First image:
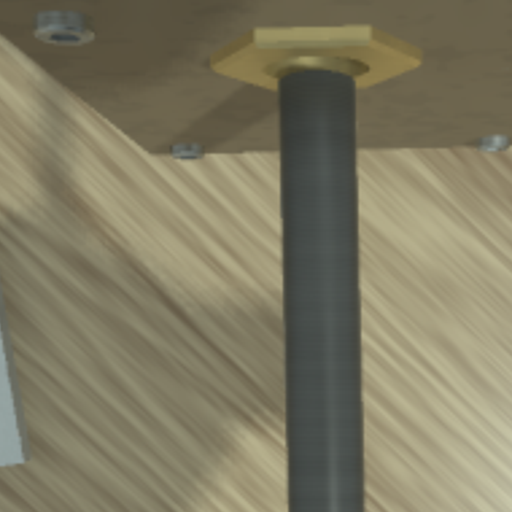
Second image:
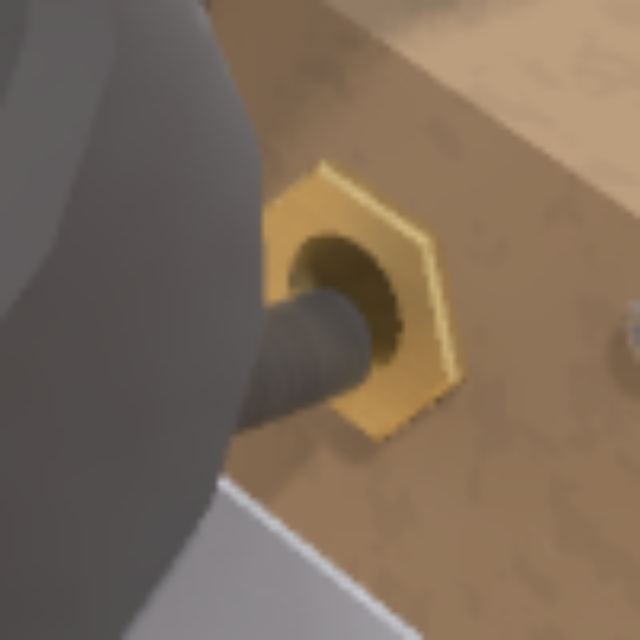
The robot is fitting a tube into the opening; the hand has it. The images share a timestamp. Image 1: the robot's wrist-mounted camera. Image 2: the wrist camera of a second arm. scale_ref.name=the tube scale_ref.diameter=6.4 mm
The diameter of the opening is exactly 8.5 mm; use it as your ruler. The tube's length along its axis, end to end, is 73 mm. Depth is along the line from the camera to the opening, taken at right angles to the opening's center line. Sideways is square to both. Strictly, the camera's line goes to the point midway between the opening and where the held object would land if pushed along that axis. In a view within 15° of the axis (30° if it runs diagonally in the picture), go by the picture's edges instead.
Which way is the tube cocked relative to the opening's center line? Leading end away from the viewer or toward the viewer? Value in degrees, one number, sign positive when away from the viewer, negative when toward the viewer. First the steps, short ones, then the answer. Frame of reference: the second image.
If it were straight, the tube would be seen about 48° from end-on
It's seen about 43° from end-on
Its tail end leans 48 - 43 = 5° toward the viewer, so its leading end points away from the viewer
Answer: +5

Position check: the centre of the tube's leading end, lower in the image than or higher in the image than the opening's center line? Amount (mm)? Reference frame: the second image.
1.5 mm lower

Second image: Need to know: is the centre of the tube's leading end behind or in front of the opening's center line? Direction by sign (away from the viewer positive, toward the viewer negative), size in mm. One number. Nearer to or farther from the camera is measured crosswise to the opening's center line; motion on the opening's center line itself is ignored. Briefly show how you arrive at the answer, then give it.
The second image: leading end at (329, 341), opening at (344, 304)
The first image: leading end at (316, 83), opening at (316, 69)
Let g be the gap along the axis, d the offset away from the second image's camera, and s the offset downward in the second image
s ≈ 1.5 mm
In the second image it looks 1.7 mm out along the axis: 0.74 g + 0.68 d = 1.7
In the first image it looks 1.0 mm out along the axis: 0.97 g + 0.18 d + 0.14 s = 1.0
Solving: g = 0.4 mm, d = 2.0 mm
Answer: +2.0

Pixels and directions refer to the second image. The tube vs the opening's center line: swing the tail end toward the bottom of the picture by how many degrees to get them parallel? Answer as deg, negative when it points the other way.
+4
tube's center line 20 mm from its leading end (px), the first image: (322, 327)
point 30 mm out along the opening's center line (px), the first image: (326, 445)
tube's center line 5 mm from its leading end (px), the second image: (272, 362)
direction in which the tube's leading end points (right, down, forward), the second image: [0.76, -0.14, 0.64]
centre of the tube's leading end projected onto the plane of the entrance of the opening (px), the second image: (335, 338)
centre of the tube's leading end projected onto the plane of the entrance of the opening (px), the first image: (316, 77)
